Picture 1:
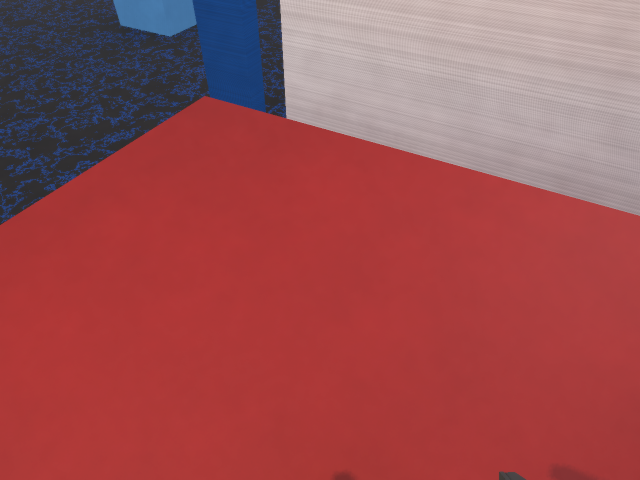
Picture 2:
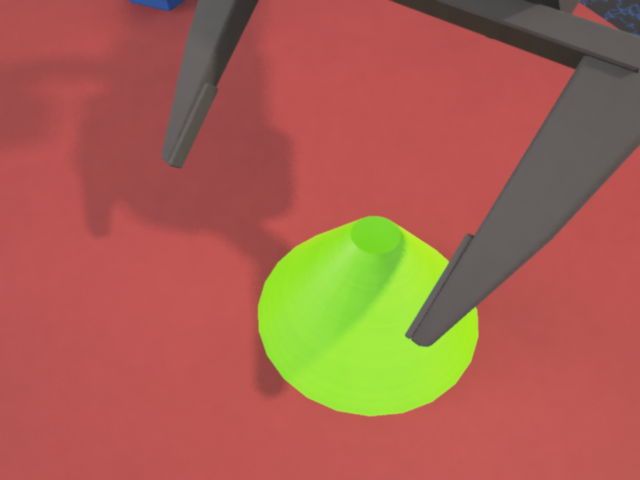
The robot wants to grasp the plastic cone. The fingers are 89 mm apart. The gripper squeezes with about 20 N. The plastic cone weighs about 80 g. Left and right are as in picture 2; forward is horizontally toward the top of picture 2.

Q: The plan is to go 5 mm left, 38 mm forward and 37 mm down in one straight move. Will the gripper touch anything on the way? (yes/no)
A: yes
